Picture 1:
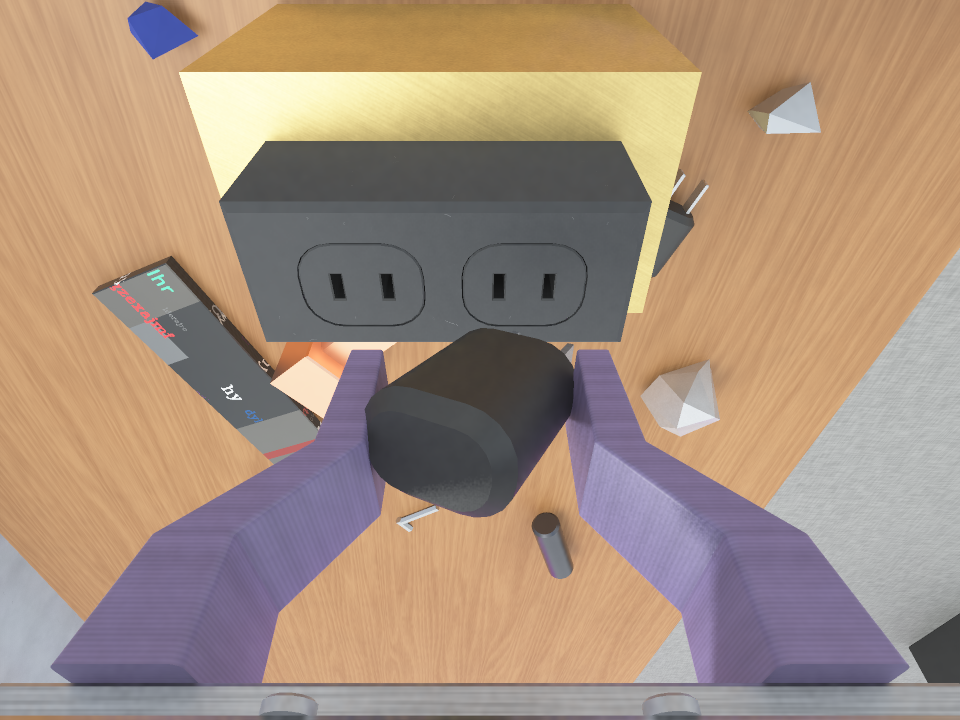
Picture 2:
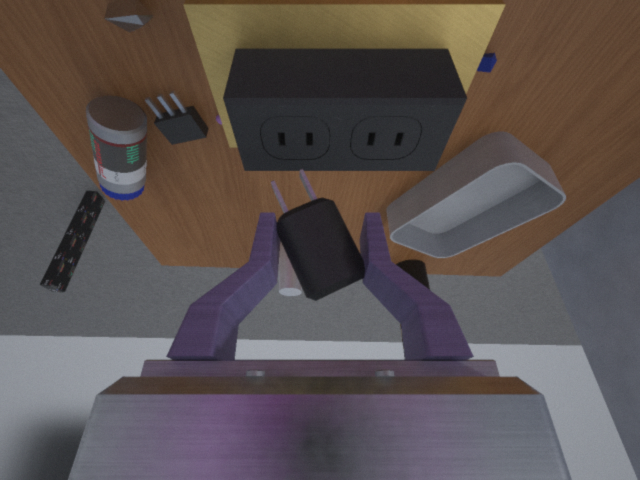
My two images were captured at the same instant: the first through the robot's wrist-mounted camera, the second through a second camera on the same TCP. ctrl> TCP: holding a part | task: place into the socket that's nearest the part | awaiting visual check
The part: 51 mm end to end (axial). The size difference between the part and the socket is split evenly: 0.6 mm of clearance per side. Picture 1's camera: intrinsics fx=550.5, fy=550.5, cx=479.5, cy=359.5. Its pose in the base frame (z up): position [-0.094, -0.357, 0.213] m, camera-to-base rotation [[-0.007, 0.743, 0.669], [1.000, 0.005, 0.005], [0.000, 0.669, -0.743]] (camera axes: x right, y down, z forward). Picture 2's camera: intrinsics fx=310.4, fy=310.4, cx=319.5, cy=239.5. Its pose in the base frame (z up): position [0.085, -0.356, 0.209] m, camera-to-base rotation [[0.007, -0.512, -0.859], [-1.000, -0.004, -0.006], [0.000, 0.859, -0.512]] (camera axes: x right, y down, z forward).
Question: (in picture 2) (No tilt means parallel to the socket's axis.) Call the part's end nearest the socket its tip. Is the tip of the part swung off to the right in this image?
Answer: No.
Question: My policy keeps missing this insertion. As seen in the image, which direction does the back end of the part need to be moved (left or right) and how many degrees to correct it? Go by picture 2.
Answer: Left, 28 degrees
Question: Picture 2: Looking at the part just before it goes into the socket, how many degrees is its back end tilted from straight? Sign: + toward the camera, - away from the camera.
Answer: -17°
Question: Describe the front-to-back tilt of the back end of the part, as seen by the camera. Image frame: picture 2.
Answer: Leaning away from the camera
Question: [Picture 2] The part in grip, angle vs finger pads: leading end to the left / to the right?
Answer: left
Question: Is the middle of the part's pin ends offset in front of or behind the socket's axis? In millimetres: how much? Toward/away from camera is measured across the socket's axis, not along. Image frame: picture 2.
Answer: 0.2 mm in front
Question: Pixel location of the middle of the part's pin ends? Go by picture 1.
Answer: (542, 350)
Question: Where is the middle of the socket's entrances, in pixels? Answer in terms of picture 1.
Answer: (524, 287)
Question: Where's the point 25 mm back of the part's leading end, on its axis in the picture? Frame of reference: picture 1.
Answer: (497, 393)
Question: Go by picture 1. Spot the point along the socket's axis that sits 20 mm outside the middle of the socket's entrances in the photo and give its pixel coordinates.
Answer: (529, 337)
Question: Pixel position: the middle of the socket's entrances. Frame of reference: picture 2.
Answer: (295, 139)
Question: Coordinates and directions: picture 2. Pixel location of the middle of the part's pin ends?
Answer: (286, 177)
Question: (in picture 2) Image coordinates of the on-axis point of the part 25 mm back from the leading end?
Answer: (312, 230)
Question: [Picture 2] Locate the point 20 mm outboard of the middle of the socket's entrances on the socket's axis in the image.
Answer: (293, 172)
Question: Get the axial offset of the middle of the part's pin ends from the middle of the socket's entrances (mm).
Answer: 23.7
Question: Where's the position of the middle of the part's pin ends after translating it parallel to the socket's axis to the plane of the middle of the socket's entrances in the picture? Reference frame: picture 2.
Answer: (289, 138)
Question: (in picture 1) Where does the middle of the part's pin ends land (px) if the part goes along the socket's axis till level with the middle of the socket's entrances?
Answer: (534, 289)
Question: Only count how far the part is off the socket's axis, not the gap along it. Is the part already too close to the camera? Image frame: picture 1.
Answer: No
